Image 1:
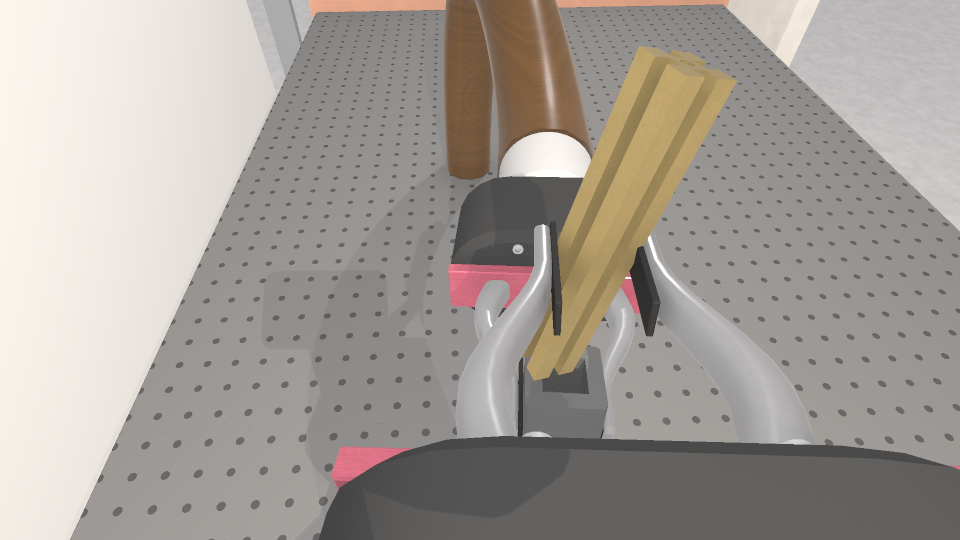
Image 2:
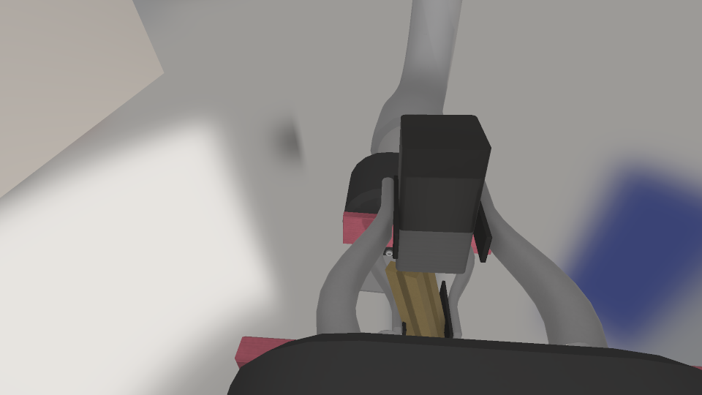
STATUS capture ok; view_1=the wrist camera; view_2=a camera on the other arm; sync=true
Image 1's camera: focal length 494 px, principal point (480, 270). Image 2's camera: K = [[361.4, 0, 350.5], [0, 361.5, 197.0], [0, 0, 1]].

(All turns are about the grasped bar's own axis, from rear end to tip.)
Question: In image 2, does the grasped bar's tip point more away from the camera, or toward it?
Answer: toward
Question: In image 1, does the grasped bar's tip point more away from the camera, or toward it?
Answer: away
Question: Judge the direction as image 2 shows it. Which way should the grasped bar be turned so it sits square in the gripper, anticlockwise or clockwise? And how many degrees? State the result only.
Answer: 28° anticlockwise
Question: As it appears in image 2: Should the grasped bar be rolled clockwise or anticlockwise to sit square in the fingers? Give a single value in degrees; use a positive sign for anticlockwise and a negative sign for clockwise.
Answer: 28
